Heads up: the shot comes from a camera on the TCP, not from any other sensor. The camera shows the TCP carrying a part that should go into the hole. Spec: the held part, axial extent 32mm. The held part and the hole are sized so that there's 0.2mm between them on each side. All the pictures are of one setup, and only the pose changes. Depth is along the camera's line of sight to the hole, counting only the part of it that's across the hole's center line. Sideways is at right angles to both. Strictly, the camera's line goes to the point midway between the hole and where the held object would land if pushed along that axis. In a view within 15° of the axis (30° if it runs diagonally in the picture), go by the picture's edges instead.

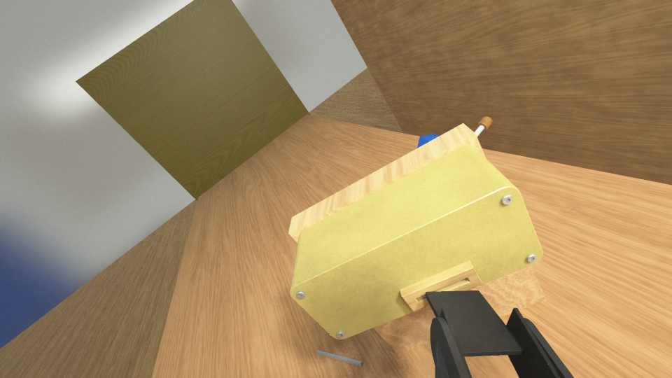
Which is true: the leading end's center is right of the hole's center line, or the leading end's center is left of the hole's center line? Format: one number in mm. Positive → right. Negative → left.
4
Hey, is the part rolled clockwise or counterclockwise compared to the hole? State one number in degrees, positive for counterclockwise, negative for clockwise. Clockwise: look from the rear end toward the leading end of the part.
-34
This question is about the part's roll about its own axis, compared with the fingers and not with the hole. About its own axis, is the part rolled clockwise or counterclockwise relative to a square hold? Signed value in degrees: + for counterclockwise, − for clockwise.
-1
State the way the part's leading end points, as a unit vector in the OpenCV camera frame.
[-0.06, -0.33, 0.94]

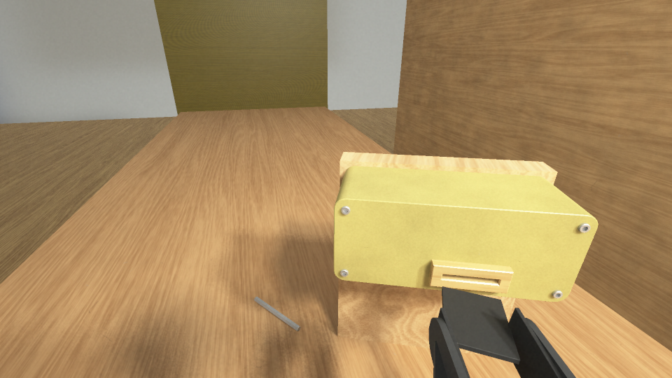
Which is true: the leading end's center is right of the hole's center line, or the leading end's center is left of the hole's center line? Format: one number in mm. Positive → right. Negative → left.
-2
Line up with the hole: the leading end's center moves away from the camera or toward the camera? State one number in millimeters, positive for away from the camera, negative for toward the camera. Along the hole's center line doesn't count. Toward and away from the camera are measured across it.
-3
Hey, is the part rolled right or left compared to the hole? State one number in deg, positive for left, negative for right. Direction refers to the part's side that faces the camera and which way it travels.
-2
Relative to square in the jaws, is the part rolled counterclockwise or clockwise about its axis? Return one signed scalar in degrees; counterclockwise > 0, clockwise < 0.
-4
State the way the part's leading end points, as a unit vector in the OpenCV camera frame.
[0.29, -0.30, 0.91]

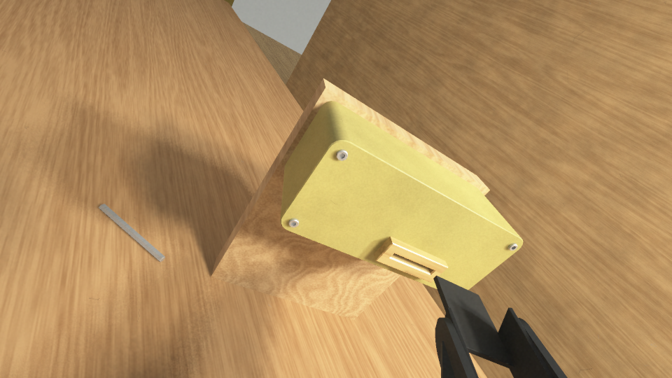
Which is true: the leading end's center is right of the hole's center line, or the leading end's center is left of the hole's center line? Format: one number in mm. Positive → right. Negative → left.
13
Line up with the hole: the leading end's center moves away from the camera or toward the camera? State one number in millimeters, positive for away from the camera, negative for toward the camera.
-11
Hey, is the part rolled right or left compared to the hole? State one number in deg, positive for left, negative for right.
3
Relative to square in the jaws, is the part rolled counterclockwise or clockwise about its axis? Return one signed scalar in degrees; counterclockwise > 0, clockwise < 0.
-30
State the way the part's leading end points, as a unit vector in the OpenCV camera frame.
[0.00, -0.50, 0.87]

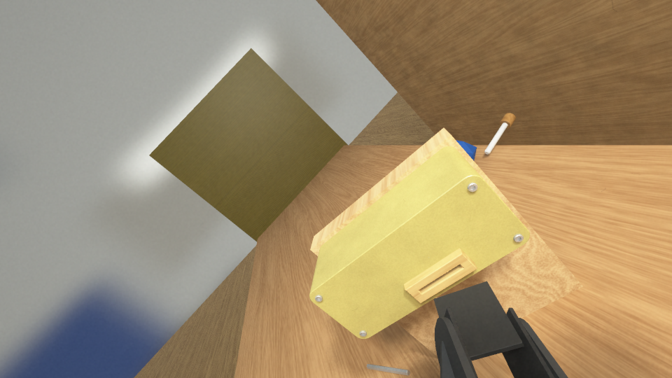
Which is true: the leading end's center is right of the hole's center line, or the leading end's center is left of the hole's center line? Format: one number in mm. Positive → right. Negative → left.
7
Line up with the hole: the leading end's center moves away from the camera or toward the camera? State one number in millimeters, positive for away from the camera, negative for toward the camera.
3
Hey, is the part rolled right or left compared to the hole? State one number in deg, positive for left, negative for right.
-17
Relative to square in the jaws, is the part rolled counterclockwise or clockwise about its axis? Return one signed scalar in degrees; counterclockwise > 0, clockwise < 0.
28
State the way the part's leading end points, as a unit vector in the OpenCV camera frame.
[0.09, -0.36, 0.93]

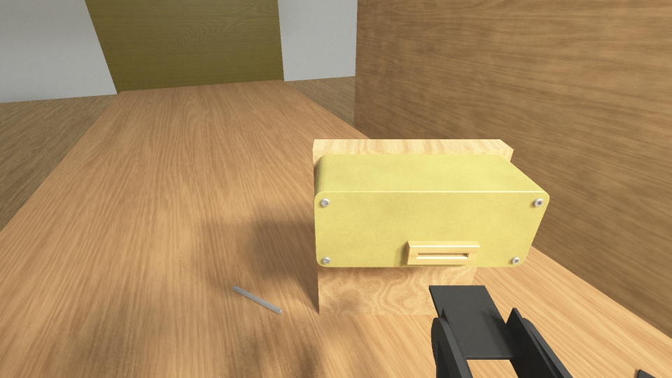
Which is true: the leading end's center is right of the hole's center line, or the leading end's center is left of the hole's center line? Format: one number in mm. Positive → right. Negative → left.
0
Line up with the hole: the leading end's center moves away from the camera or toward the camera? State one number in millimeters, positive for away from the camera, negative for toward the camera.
0
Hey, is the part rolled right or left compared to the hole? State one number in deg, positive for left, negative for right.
0
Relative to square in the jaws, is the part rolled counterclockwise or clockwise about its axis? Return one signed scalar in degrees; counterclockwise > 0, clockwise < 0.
0
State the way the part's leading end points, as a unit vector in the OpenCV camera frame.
[0.00, -0.50, 0.87]
